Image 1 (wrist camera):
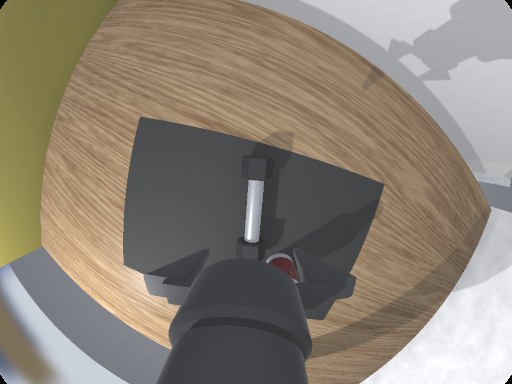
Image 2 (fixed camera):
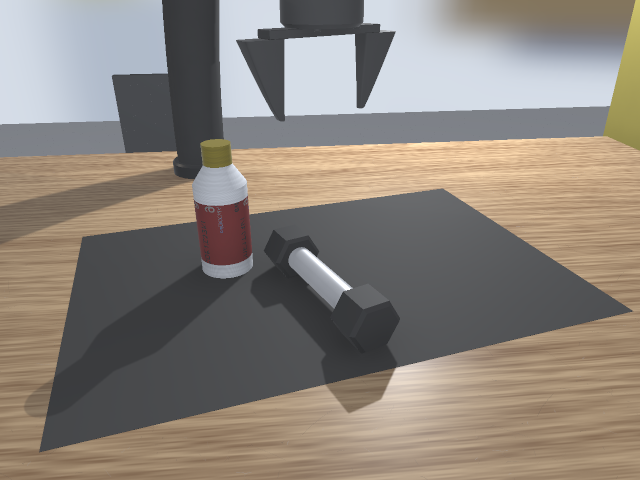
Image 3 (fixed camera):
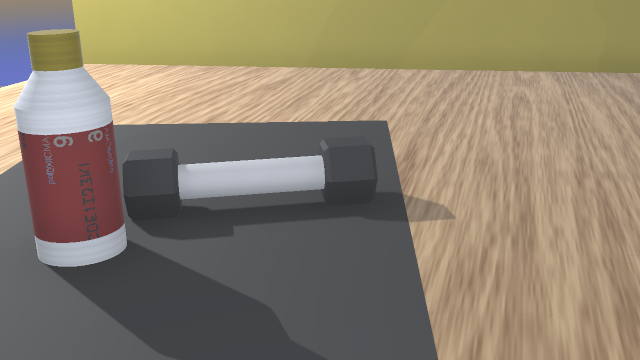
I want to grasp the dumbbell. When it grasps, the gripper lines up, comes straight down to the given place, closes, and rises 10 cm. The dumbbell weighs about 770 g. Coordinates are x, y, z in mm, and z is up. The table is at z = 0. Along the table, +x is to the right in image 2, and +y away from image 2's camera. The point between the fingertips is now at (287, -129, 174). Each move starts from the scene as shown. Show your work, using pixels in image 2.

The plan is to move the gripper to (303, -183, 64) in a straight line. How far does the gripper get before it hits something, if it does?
Path of the gripper's tip: (322, 114) to (344, 272)
Height above the table: 174 mm to 64 mm
Nothing is in the way.
Answer: All the way

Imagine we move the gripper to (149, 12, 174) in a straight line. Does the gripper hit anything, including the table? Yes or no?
Path of the gripper's tip: (322, 114) to (186, 84)
Height above the table: 174 mm to 174 mm
Nothing is in the way.
Answer: No

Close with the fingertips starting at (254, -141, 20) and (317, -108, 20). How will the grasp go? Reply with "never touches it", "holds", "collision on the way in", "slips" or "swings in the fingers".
Open fingertips: (286, 292) and (354, 273)
Their height above the table: 20 mm
Way in: clear.
The fingers overlap it by 13 mm from their tips.
Width at the pads: 23 mm
Once gripped, the pads press on it head-on.
Weight: about 770 g
Center of mass: (324, 280), 0 mm horizontally from the middle of where it's gripped
The pads can hold that.
Answer: holds

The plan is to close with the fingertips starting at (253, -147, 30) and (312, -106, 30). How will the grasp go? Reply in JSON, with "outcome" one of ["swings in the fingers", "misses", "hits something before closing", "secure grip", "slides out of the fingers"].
Open fingertips: (284, 286) and (349, 263)
Their height above the table: 30 mm
Way in: clear.
The fingers overlap it by 3 mm from their tips.
They meet a corner or a slope.
That's too steep for friction to hold.
Answer: {"outcome": "slides out of the fingers"}
